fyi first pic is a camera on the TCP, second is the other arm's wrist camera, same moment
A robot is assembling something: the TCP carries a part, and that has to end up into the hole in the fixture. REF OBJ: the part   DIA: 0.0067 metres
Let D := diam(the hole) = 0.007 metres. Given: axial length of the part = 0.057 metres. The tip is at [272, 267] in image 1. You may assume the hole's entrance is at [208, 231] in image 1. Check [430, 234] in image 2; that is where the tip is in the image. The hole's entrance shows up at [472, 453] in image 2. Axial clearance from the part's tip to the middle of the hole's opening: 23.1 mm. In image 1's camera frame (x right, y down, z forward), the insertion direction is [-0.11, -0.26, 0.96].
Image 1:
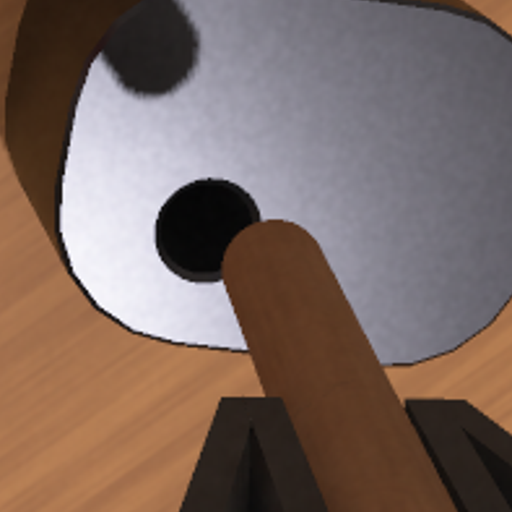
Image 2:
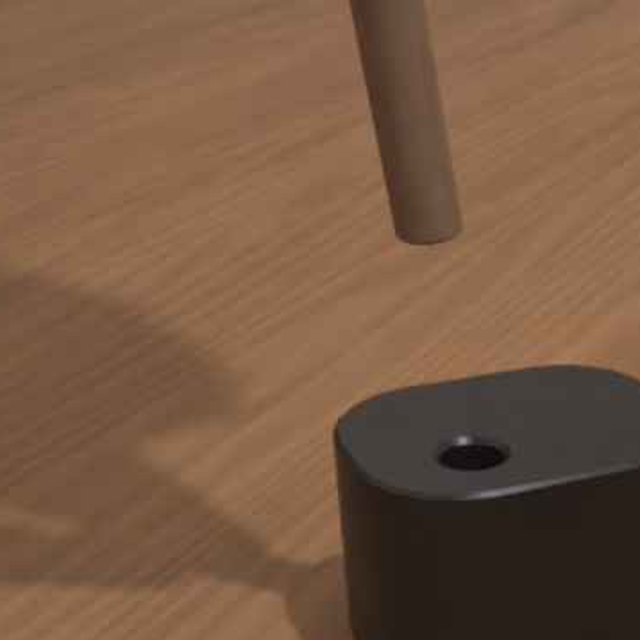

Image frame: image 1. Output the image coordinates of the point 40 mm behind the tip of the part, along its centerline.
[371, 490]
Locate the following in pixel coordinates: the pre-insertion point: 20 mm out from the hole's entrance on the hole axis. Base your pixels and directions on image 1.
[273, 321]
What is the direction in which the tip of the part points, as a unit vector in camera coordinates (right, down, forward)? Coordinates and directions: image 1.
[0.01, -0.22, 0.97]
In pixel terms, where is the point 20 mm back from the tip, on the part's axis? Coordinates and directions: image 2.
[392, 34]
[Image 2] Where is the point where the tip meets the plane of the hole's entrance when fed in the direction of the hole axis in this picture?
[440, 438]
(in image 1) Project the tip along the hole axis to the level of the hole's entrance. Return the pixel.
[196, 168]
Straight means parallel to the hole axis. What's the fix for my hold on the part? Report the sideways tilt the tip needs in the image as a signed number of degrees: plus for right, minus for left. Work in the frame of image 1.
-7.0°
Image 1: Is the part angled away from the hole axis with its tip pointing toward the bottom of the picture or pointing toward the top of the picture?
Down
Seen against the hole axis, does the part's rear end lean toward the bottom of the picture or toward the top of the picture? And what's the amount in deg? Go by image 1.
Up, 2.1°
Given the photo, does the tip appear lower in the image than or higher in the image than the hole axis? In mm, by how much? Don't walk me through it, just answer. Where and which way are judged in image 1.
Higher, 4.9 mm
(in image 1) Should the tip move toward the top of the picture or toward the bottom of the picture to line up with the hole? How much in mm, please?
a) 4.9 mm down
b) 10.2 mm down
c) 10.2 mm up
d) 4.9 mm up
a
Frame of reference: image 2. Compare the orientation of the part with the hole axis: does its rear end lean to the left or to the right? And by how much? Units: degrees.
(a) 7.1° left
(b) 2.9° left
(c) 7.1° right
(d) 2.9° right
a
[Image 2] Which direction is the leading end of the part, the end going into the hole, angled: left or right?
right
